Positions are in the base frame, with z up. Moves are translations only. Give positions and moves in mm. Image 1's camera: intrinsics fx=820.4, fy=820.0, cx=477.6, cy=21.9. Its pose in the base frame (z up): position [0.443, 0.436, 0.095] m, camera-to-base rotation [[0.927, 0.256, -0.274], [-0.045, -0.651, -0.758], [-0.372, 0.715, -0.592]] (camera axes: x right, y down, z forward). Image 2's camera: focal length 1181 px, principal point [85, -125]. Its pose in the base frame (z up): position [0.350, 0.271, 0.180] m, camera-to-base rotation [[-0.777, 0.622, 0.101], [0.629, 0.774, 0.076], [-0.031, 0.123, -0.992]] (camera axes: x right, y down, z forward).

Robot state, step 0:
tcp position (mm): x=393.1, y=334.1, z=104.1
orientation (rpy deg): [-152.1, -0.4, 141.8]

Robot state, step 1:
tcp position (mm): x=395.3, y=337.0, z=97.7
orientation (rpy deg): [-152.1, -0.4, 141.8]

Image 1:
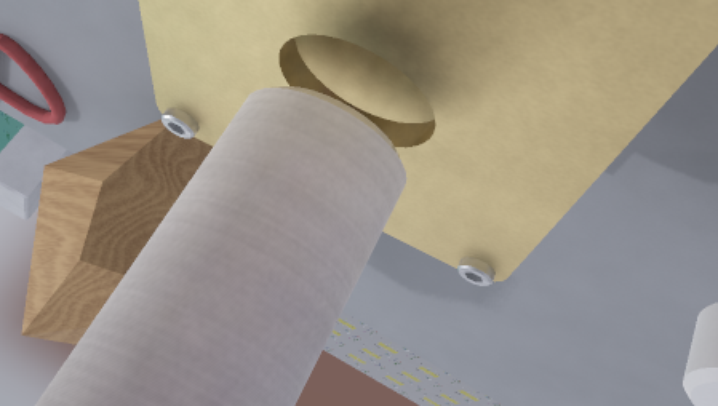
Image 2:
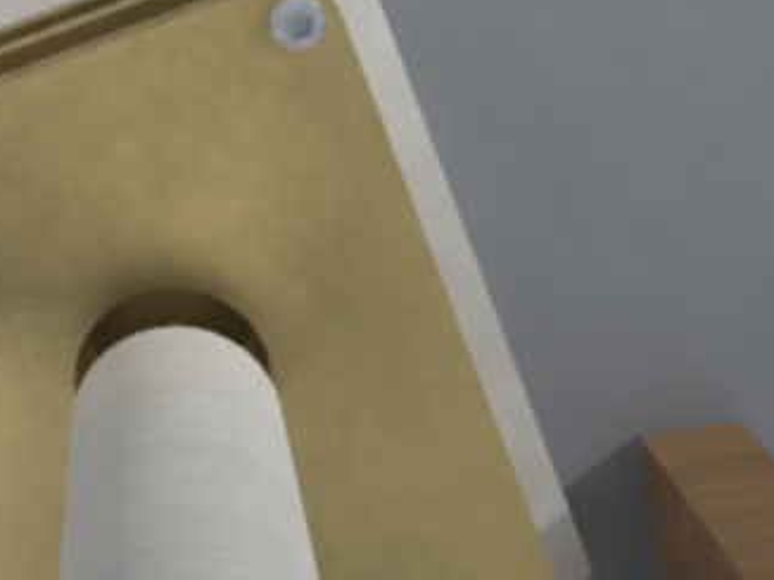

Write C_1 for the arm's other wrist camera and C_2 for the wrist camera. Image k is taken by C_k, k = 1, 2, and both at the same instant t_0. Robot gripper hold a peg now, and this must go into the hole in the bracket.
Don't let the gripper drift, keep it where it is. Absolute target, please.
x=395.3, y=337.0, z=97.7
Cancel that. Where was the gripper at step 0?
x=393.1, y=334.1, z=104.1
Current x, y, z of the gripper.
x=395.3, y=337.0, z=97.7
